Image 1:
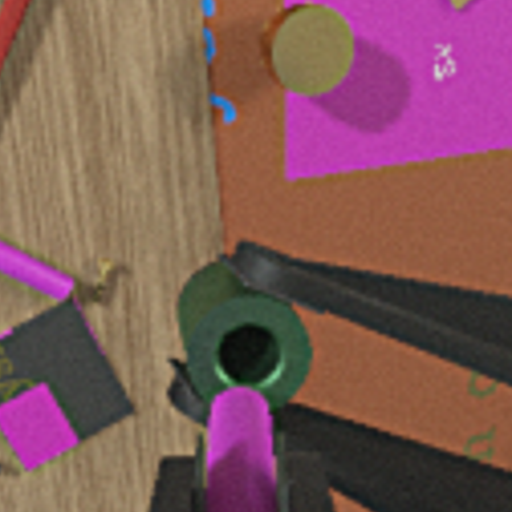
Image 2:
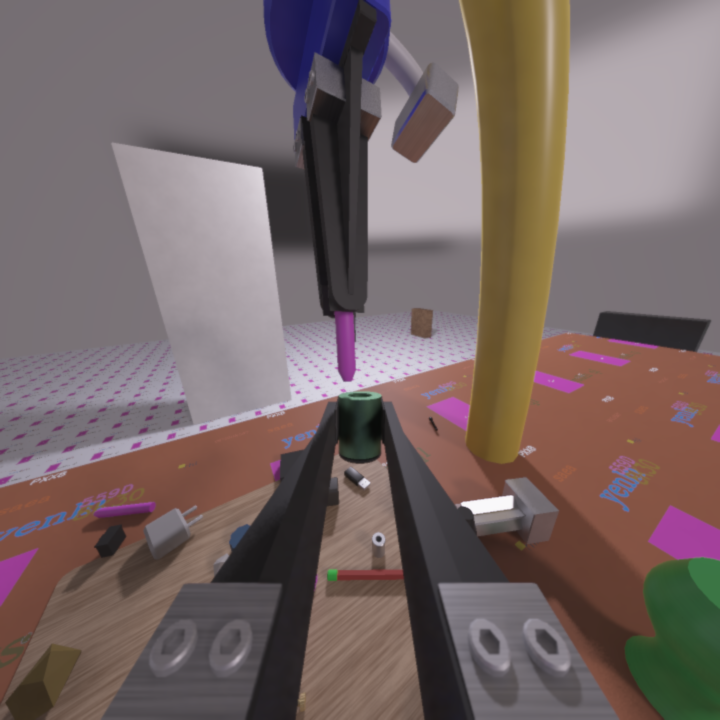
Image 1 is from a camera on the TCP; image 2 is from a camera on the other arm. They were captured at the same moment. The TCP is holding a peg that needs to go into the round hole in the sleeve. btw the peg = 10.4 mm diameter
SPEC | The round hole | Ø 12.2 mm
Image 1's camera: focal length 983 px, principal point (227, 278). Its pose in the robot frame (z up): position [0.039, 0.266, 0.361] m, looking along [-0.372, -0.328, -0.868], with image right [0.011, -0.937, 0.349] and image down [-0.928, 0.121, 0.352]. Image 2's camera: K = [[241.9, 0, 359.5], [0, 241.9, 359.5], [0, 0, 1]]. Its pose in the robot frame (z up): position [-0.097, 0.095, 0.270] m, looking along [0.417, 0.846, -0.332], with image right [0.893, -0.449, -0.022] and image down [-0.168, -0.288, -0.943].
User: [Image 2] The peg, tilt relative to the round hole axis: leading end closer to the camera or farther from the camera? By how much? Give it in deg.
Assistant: 6° closer

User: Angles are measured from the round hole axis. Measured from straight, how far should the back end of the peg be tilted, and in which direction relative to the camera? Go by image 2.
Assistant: 6°, toward the camera

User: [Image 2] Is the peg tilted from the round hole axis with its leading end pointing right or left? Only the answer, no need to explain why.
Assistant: right

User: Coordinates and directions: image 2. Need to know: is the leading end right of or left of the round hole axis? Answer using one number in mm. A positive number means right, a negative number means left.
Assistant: -7

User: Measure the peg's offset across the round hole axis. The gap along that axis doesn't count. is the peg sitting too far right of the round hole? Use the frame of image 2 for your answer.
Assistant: no
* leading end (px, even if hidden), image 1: (239, 401)
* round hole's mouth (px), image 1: (249, 356)
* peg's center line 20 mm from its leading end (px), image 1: (240, 446)
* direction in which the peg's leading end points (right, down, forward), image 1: [0.00, -0.24, 0.97]
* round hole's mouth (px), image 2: (359, 395)
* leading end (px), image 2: (347, 381)
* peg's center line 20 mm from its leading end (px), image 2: (345, 345)
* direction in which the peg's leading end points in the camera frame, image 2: [0.06, 1.00, -0.05]
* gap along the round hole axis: 7 mm
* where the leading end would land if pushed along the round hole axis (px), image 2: (347, 395)
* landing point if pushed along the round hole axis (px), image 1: (234, 388)
